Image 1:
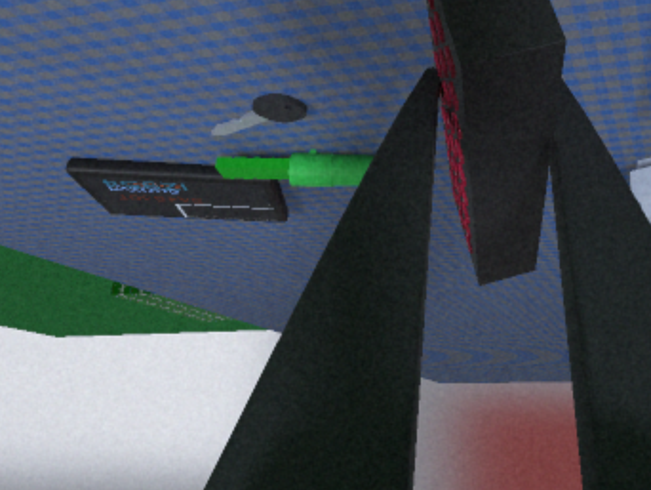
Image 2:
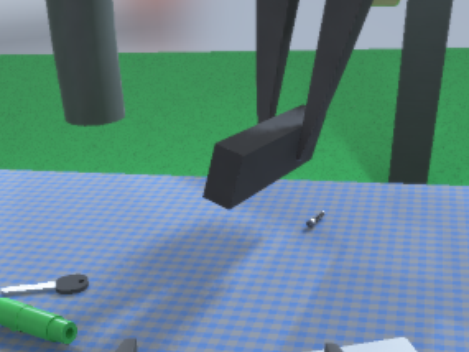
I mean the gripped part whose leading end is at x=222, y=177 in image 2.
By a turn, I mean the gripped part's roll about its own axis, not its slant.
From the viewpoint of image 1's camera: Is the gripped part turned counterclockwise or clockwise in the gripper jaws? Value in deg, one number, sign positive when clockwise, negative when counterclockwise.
-16
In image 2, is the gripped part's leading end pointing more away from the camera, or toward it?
Toward
